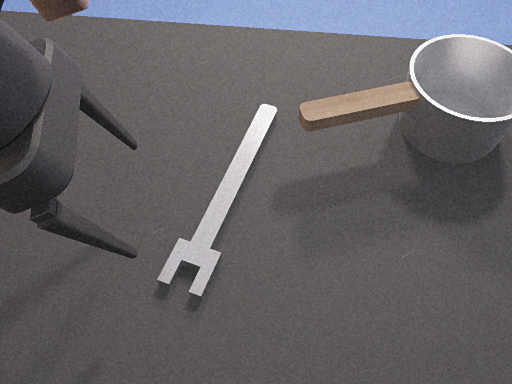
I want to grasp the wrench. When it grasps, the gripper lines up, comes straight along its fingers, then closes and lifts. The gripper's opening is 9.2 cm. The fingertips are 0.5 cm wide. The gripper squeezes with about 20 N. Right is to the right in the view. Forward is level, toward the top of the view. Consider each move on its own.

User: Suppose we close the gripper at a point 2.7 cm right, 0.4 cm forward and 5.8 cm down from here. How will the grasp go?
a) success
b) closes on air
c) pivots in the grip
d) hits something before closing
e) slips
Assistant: a

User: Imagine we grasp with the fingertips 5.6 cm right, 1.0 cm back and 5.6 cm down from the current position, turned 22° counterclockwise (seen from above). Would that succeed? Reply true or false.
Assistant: false

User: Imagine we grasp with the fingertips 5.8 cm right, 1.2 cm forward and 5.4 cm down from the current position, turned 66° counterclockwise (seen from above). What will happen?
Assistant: It's held firmly, and lifts cleanly.

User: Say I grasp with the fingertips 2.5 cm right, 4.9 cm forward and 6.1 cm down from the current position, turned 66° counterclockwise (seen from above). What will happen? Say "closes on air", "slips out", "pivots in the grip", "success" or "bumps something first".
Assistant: bumps something first

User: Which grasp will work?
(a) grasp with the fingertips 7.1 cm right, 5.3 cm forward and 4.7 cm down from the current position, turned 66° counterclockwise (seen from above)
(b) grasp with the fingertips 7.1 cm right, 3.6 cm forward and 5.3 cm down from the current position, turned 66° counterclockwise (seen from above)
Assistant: (b)

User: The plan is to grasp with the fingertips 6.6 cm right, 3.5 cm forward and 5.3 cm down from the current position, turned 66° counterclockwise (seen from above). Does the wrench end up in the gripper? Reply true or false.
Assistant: true
